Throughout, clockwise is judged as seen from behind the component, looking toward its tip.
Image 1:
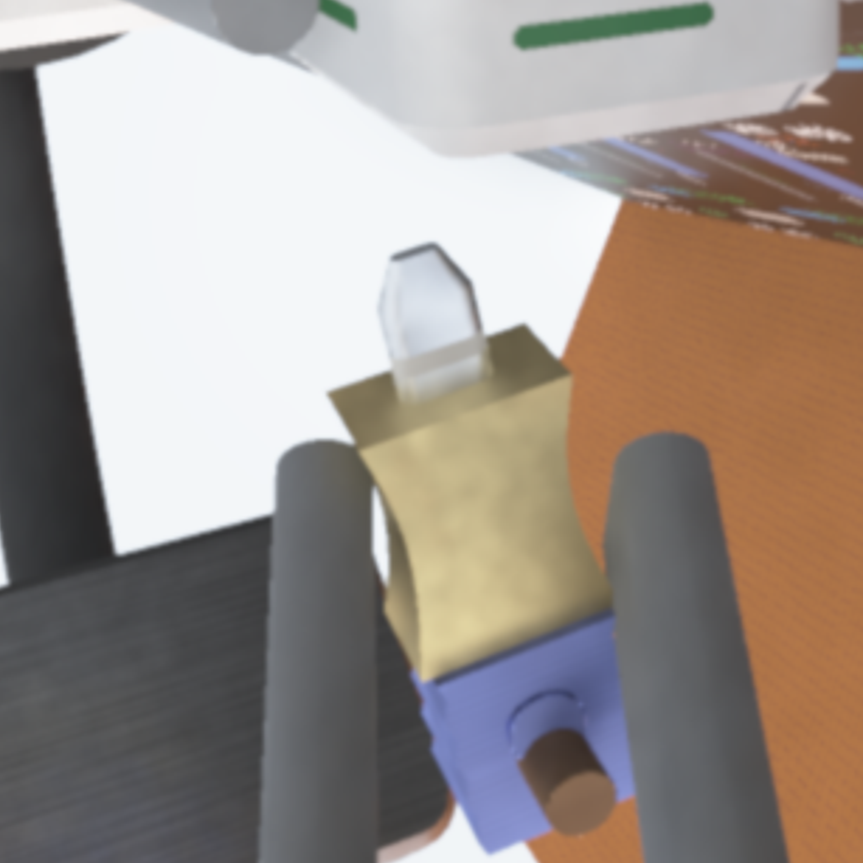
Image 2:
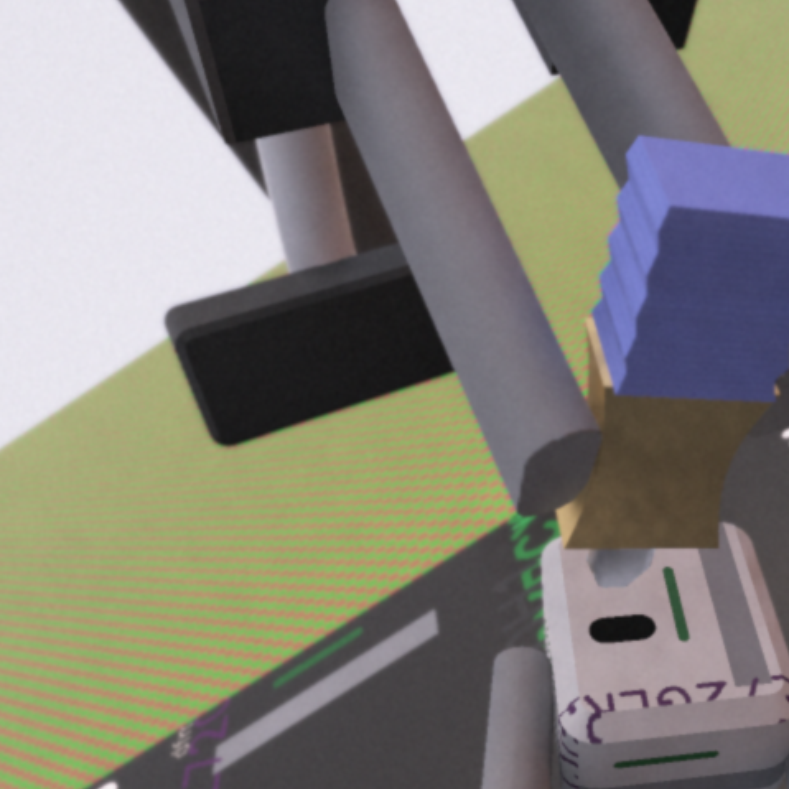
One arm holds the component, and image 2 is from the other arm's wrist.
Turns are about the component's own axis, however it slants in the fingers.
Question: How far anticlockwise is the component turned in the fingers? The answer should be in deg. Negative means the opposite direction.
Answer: -15
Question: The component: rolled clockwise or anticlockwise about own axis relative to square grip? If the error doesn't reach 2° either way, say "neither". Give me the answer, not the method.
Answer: Clockwise
